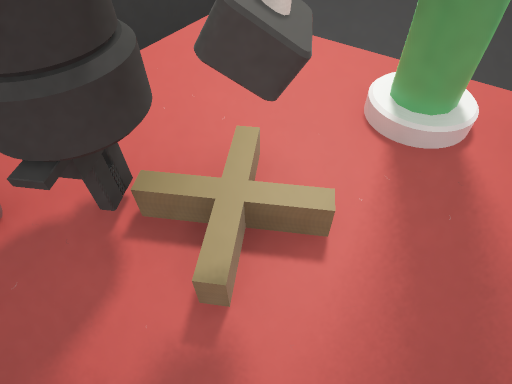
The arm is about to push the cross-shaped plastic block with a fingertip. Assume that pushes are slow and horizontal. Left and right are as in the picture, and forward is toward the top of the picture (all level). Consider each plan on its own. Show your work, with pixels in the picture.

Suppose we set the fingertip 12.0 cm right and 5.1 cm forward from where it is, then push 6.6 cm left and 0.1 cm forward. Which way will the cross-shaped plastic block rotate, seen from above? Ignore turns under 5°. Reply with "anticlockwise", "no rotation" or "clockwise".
Center of mass: (233, 203)
Path: (288, 141) to (204, 141)
Looking along the push, its line passes 6.3 cm right of the center of mass.
Pushing on the right turns it counterclockwise.
Answer: anticlockwise

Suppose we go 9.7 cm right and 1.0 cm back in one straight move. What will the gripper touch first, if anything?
Path of the gripper's tip: (117, 192) to (259, 202)
Height above the table: 1.2 cm to 1.2 cm
After 1.3 cm, a finger hits the cross-shaped plastic block at (147, 185).
Answer: The cross-shaped plastic block

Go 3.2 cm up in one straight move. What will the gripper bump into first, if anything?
Path of the gripper's tip: (117, 192) to (99, 158)
Height above the table: 1.2 cm to 4.4 cm
Nothing is in the way.
Answer: Nothing

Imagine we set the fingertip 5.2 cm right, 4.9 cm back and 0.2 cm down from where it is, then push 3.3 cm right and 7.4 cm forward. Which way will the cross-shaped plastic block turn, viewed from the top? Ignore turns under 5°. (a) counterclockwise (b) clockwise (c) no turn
Center of mass: (233, 203)
Path: (183, 257) to (242, 167)
Looking along the push, its line passes 1.0 cm left of the center of mass.
Pushing on the left turns it clockwise.
Answer: b

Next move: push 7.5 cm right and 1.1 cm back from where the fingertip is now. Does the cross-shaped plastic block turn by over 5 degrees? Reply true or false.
Center of mass: (233, 203)
Path: (117, 192) to (225, 203)
The line of the push goes through the center of mass.
That leaves almost no lever to turn it.
Answer: false
